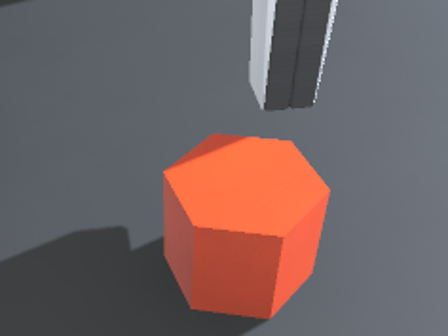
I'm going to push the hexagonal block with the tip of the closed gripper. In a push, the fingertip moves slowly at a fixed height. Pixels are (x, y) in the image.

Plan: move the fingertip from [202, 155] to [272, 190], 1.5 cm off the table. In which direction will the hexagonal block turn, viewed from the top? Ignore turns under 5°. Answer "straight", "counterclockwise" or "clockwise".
clockwise
